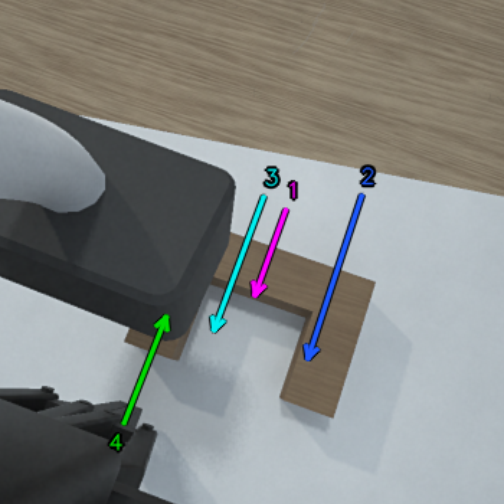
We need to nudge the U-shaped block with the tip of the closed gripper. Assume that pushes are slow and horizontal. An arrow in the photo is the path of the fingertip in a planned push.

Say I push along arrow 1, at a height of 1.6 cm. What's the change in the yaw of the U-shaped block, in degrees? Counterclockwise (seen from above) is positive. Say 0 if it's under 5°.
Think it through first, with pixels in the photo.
The push goes from [285, 210] to [255, 295].
In the photo, it goes mostly down.
The center of mass is at [255, 303].
The push's line passes through the center of mass.
Pushing down, through the center of mass, slides it with almost no turn.
Answer: 0
